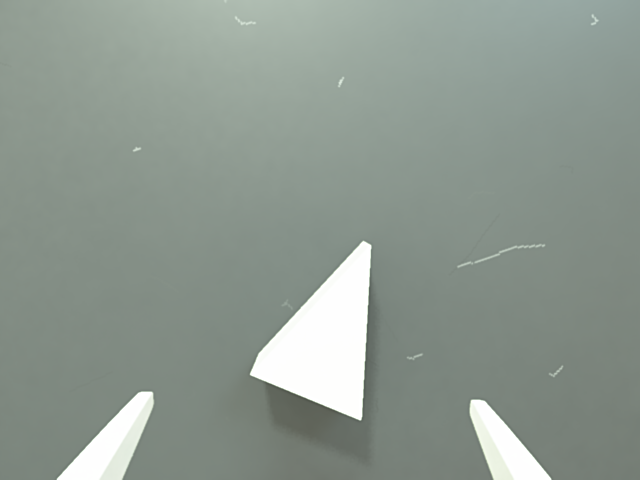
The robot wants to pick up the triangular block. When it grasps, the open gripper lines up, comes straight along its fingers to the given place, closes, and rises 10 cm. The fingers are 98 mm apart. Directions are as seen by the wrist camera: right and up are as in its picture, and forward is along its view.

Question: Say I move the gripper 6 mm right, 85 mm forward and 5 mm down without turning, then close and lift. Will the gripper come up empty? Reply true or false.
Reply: false

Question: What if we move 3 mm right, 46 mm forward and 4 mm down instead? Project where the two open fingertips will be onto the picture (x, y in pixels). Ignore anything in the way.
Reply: (197, 374) and (446, 380)

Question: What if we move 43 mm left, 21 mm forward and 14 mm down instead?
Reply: (47, 420) and (330, 427)

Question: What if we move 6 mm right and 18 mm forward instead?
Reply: (186, 383) and (474, 390)
